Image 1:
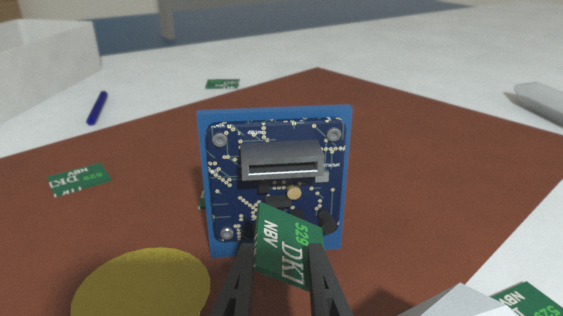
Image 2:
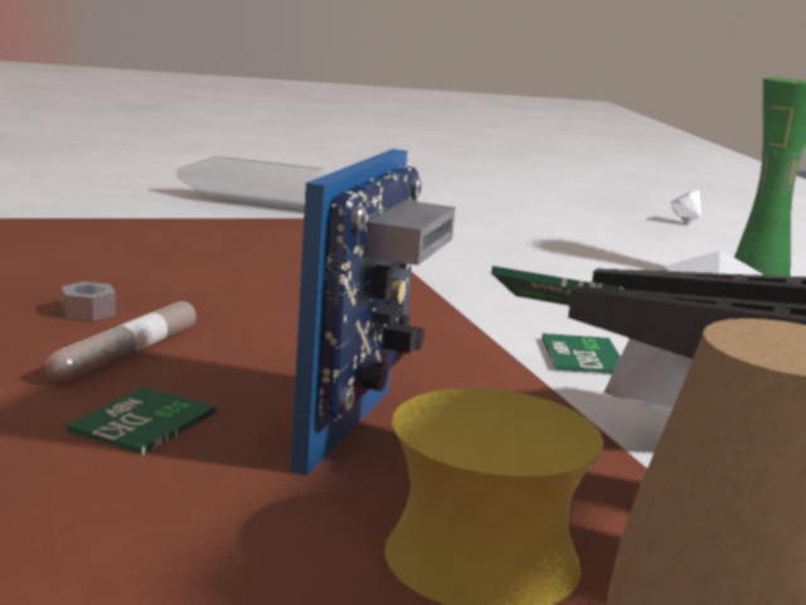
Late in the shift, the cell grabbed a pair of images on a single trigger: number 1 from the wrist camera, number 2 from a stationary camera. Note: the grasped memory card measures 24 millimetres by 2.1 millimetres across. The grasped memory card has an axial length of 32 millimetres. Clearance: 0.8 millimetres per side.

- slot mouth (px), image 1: (283, 168)
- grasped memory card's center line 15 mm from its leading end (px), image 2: (561, 291)
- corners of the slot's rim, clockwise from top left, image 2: (423, 238), (452, 218), (450, 232), (422, 252)
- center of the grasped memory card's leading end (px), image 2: (503, 281)

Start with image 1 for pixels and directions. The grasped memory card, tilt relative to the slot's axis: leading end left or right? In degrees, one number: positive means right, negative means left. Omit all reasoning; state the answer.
6

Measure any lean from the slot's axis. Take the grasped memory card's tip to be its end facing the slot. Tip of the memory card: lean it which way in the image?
Left
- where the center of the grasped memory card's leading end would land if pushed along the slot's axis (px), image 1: (284, 189)
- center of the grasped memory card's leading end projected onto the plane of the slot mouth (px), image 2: (434, 270)
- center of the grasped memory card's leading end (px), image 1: (290, 216)

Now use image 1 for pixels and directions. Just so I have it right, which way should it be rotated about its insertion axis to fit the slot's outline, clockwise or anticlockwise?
Anticlockwise

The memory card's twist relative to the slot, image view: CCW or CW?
CW

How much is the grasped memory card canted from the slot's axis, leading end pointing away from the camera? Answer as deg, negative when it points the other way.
2

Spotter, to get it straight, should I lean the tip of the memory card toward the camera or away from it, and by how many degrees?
Toward the camera, 2°
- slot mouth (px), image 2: (437, 234)

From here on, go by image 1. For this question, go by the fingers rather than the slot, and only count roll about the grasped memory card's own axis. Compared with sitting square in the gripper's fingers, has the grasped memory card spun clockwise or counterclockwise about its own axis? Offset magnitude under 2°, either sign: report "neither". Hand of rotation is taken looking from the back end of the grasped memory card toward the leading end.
clockwise

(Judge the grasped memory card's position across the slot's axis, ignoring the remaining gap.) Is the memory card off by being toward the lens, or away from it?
Away from the lens, 9.2 mm.

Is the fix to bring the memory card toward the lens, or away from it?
Toward the lens, 9.2 mm.
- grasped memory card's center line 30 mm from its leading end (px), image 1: (291, 277)
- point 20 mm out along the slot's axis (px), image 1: (290, 197)
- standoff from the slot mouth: 17.9 mm

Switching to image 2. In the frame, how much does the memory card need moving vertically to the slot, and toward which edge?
8.9 mm, toward the top edge

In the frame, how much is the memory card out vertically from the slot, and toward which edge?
8.9 mm, toward the bottom edge
